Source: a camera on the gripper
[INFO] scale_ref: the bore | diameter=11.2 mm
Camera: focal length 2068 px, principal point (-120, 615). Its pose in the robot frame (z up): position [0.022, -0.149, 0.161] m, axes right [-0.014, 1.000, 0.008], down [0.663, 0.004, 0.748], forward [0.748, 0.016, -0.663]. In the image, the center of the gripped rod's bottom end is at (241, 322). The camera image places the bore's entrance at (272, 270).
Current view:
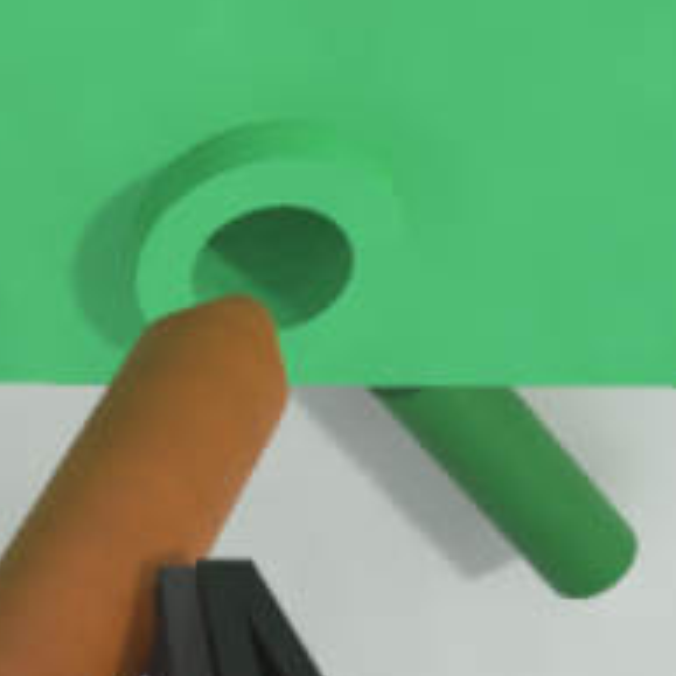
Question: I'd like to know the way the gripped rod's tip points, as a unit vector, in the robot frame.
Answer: [0.03, 0.44, -0.90]
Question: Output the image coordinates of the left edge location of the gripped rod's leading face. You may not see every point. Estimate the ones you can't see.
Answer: (209, 322)
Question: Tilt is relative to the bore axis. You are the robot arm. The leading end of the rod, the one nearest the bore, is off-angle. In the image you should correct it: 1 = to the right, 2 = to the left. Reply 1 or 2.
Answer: 2
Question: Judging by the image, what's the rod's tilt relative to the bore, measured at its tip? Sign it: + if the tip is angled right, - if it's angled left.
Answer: 25°
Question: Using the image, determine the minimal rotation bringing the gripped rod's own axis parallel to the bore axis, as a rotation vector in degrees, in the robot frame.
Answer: [-26, 1, 0]
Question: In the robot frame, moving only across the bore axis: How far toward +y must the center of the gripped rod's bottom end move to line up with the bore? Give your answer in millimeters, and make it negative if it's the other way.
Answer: 4
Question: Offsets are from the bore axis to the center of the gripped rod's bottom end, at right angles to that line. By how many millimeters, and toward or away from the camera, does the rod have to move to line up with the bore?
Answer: 7 mm away from the camera.
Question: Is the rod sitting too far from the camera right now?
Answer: No
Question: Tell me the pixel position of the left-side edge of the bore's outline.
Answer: (192, 288)
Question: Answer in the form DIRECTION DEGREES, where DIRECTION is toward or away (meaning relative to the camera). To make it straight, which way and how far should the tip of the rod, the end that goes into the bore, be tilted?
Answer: toward 10
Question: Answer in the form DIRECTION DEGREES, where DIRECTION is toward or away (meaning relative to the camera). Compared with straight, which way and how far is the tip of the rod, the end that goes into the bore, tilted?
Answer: away 10
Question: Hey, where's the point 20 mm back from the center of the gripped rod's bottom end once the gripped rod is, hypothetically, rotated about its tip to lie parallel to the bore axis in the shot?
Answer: (285, 553)
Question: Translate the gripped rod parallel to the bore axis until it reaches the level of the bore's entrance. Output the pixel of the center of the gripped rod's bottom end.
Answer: (219, 204)
